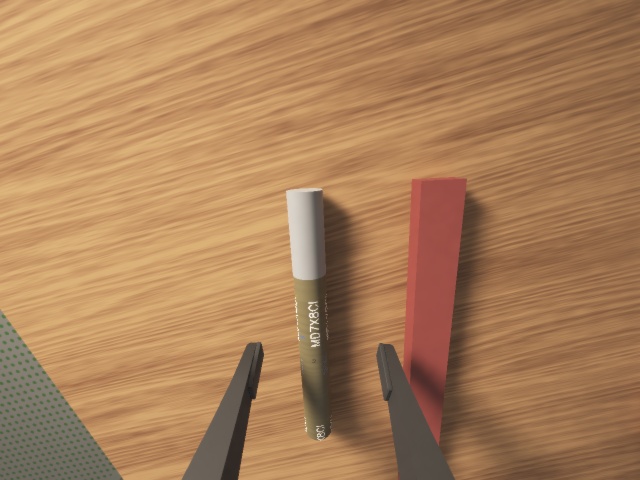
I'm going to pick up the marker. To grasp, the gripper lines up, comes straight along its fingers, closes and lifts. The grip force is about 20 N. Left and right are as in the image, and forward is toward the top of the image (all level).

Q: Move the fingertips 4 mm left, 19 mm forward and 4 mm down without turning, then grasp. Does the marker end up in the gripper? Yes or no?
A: No

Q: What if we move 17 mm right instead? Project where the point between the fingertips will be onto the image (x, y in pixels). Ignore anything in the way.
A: (355, 348)
